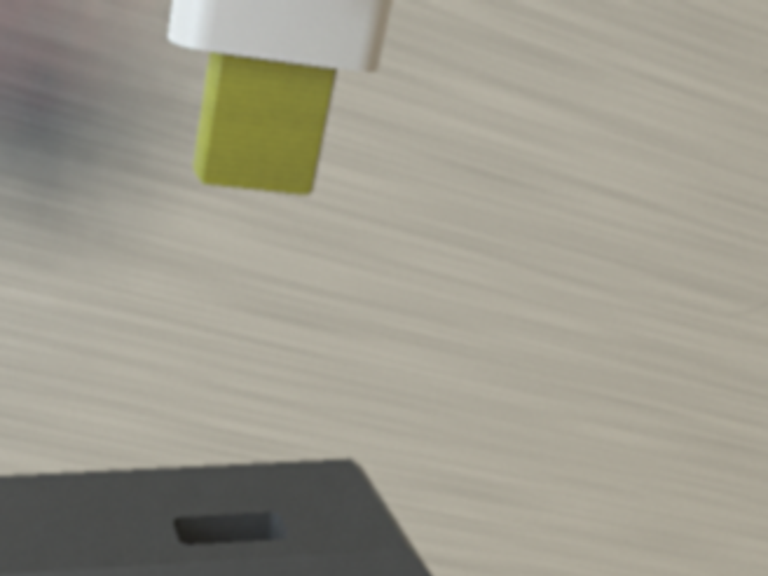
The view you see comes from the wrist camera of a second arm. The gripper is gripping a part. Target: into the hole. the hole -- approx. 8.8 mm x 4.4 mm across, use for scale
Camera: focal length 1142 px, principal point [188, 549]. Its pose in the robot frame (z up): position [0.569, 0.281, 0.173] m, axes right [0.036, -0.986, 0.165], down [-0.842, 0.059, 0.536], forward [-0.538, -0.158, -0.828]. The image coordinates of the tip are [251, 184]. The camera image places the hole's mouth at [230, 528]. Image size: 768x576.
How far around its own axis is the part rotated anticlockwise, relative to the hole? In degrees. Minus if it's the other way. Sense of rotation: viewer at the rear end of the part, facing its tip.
0
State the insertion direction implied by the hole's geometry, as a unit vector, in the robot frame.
[-1.00, 0.00, 0.03]
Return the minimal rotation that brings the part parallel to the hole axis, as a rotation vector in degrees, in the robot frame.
[0, 1, 7]
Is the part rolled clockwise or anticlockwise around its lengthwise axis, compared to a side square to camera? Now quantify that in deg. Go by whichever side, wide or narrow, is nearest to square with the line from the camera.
anticlockwise, 15°
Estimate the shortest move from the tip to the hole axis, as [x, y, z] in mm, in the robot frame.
[0.0, 0.1, 0.0]
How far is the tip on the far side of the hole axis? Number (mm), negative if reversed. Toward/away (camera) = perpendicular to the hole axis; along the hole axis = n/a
0.0
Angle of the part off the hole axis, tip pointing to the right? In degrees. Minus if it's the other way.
-7
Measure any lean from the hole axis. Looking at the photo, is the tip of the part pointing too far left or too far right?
It's pointing too far left.
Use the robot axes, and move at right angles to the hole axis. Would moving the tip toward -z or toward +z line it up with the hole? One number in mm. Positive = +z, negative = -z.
0.0
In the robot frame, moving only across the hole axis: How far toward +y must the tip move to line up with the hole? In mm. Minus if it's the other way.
+0.1
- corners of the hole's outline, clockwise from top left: [171, 517], [278, 511], [291, 539], [179, 545]
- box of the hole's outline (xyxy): [171, 511, 291, 545]
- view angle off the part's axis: 77°
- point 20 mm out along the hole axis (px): [245, 278]
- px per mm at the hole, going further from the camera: 6.4
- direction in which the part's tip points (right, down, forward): [-0.15, 0.85, 0.51]
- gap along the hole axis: 26.4 mm
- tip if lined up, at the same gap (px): [250, 184]
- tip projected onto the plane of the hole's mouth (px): [231, 528]
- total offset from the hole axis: 0.1 mm
